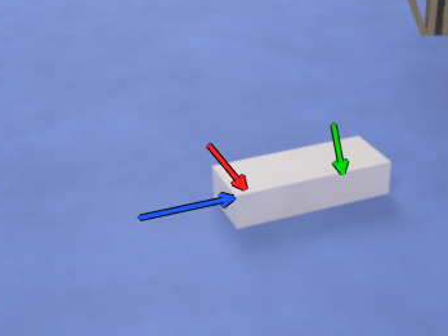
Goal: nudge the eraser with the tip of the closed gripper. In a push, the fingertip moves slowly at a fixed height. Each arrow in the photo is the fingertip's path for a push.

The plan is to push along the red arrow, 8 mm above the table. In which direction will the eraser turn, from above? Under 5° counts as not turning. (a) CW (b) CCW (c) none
b
